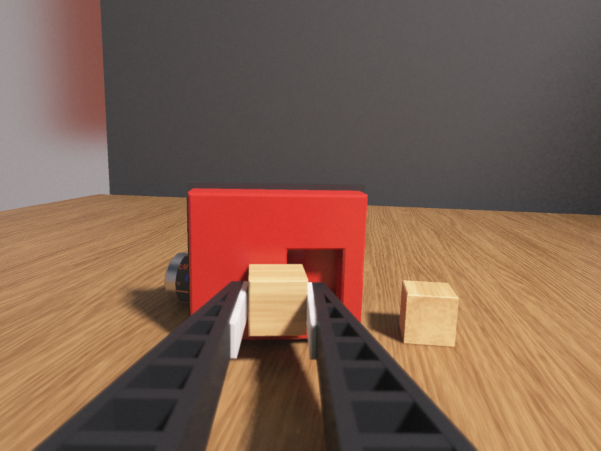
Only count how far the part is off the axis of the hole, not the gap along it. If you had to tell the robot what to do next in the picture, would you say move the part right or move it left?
I'd say move it right.

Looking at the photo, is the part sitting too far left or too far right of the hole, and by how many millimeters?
Too far left, 16.1 mm

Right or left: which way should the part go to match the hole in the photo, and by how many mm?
Right, 16.1 mm
